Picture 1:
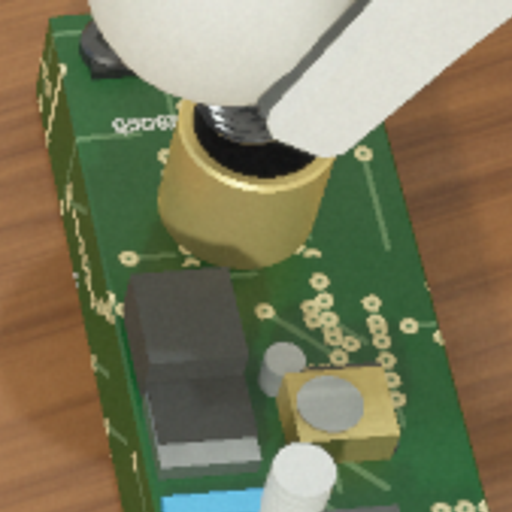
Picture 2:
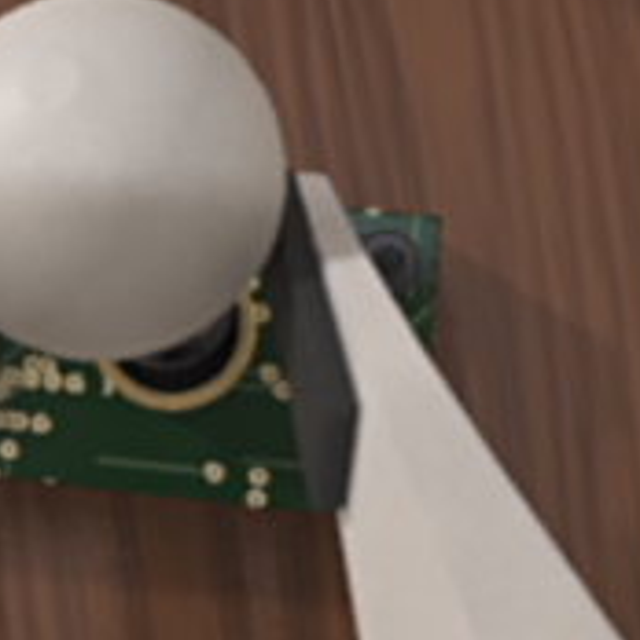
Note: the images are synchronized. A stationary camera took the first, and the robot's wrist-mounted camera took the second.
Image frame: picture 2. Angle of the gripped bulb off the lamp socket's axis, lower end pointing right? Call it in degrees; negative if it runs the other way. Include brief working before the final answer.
Lower end at (170, 310)
30 mm back along its center line: (91, 160)
If it were straight, that would be at (151, 284)
The difference has a component of 61.2 px left
At about 14.2 px/mm, that's 61.2 / 14.2 = 4.3 mm
Its upper end leans asin(4.3 / 30) = 8° that way, so its lower end points right
Answer: 8

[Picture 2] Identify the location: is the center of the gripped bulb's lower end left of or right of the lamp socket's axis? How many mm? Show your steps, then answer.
Lower end at (170, 310), lamp socket at (171, 325)
Gap along the axis ≈ 5.3 mm
Pushed straight in, it lands at (172, 313)
Its miss has a component of 0.9 px right
Scale that way ≈ 10.51 px/mm
Offset = 0.9 / 10.51 = 0.1 mm
Answer: right, 0.1 mm

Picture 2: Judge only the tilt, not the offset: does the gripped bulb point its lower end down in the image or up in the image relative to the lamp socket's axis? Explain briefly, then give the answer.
Lower end at (170, 310)
30 mm back along its center line: (91, 160)
If it were straight, that would be at (151, 284)
The difference has a component of 127.9 px up in the image
At about 14.06 px/mm, that's 127.9 / 14.06 = 9.1 mm
Its upper end leans asin(9.1 / 30) = 18° that way, so its lower end points down in the image
Answer: down

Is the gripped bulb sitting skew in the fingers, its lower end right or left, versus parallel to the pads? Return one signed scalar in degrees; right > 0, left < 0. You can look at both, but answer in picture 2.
14
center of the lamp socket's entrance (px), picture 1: (259, 124)
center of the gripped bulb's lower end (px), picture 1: (257, 91)
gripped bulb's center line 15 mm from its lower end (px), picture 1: (245, 18)
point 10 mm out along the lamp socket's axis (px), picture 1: (279, 58)
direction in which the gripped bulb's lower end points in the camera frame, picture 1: [0.26, 0.27, 0.93]
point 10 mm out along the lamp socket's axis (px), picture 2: (167, 320)
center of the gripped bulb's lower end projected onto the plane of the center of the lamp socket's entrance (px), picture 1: (247, 125)
